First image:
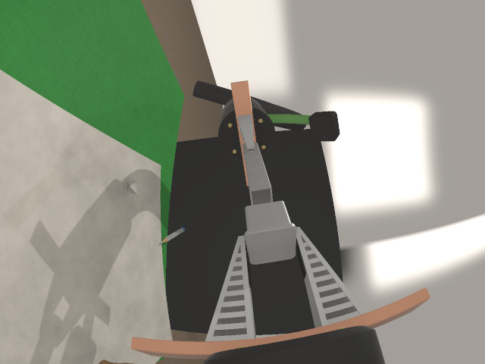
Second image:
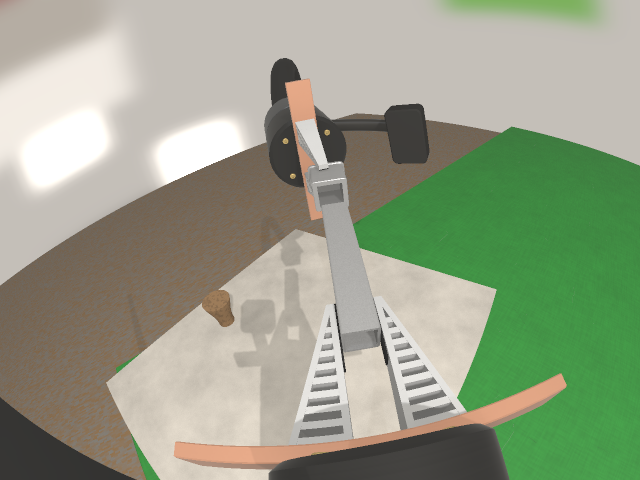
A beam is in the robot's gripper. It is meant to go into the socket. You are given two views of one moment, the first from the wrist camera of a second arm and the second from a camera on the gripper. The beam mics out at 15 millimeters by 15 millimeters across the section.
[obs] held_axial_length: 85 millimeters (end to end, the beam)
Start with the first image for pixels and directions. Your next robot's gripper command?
It's lined up and straight, so slide it straight in.

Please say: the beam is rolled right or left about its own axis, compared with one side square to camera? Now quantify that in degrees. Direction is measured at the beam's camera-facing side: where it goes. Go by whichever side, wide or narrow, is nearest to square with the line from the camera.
5 deg right

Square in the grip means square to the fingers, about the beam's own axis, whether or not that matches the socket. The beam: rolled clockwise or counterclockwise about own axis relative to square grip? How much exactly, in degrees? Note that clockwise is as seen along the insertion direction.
0 deg
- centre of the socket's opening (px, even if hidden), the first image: x=265, y=218
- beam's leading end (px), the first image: x=261, y=197
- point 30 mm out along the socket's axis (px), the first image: x=260, y=190
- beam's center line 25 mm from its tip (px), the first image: x=257, y=179
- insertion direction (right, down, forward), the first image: [0.05, 0.51, -0.86]
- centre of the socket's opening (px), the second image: x=331, y=195
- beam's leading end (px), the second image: x=335, y=213
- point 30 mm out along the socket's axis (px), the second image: x=336, y=222
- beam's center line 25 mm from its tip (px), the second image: x=340, y=240
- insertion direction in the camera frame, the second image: [-0.08, -0.63, 0.77]
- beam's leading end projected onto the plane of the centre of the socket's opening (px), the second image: x=331, y=195
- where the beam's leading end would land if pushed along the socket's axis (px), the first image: x=265, y=218
